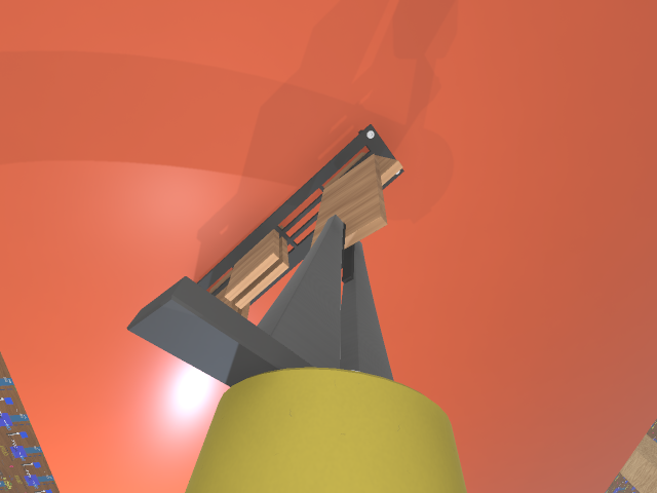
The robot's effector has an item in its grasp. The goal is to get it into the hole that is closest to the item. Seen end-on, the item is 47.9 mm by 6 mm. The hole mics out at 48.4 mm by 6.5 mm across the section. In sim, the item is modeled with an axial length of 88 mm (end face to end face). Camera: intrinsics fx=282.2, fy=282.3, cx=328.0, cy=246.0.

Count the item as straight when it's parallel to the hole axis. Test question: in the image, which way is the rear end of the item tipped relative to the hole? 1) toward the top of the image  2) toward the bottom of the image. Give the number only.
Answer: 2
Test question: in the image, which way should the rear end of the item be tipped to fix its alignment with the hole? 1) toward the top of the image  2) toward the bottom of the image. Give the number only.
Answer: 1
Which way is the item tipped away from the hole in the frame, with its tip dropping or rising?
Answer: rising
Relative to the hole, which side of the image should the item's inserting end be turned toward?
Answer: Left
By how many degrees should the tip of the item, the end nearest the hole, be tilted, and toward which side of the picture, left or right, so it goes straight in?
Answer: 14° to the left
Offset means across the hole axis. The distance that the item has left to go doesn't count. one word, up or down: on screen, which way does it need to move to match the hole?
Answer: up
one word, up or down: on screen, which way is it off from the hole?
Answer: down
